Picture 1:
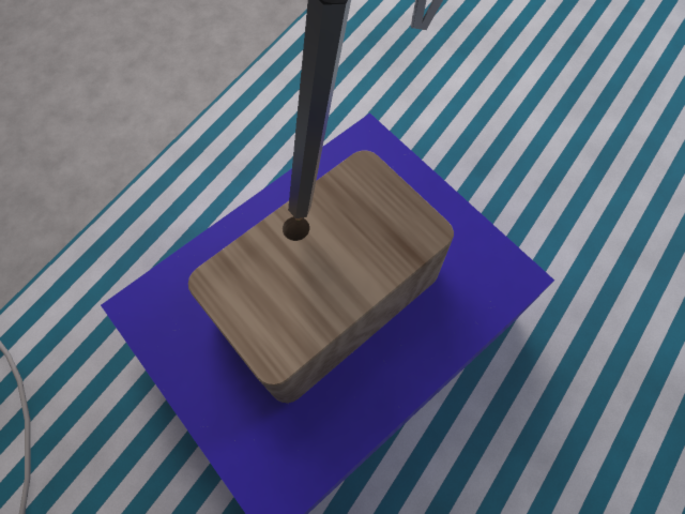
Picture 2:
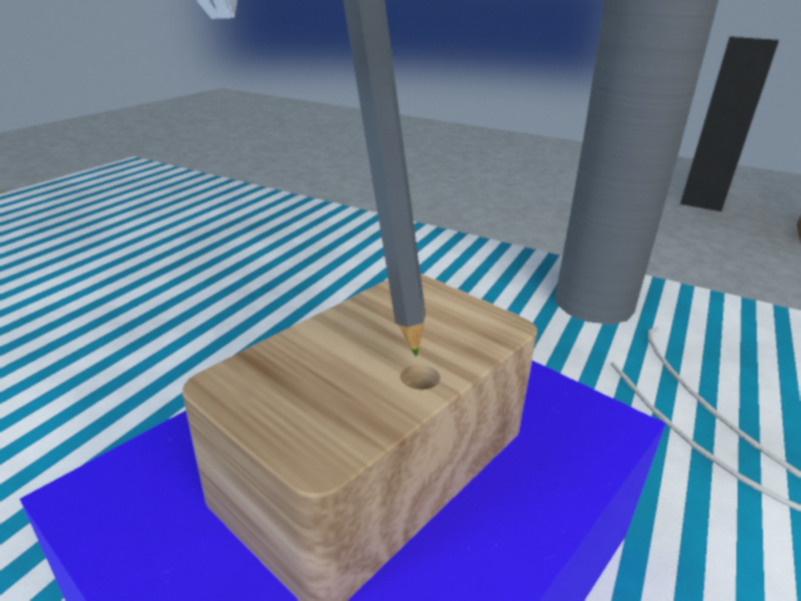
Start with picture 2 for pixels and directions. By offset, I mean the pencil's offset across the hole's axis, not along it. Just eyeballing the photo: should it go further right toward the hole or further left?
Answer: It should go further right.
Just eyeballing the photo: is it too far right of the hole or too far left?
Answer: It's too far left.
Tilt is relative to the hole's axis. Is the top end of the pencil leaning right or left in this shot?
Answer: Left.
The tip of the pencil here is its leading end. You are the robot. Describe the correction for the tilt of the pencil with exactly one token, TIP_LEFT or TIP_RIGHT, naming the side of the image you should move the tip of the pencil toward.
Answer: TIP_LEFT
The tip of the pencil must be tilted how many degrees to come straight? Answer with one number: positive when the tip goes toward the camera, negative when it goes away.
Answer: -3°
